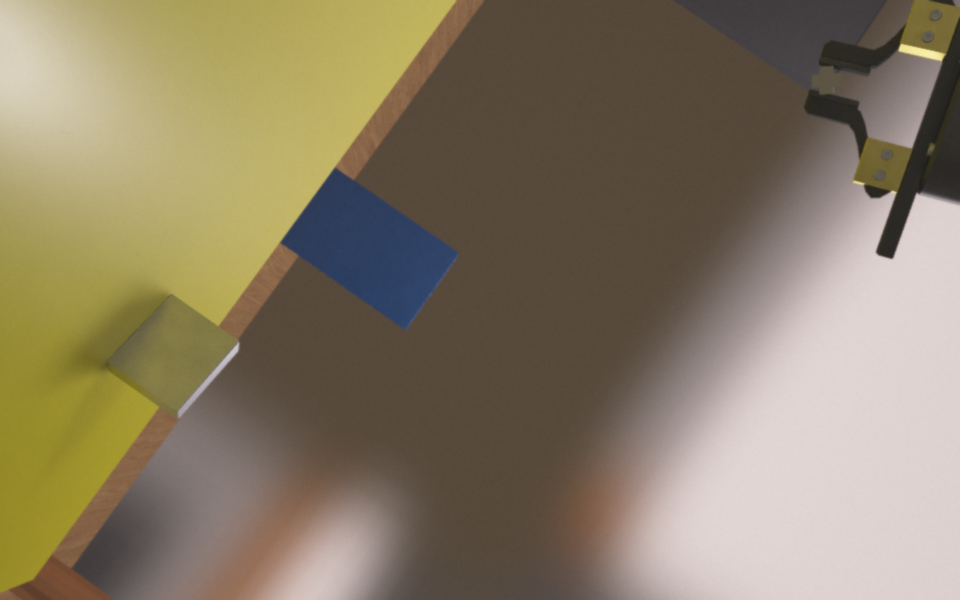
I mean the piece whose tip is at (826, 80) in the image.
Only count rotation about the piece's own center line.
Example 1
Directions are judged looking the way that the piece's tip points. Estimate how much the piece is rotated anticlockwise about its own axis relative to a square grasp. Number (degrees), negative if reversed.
-17.3
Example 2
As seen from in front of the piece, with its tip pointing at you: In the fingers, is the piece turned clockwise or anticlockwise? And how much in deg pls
17.3 deg anticlockwise
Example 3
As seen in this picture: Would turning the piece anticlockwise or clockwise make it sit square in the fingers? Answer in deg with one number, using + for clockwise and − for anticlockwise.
17.3
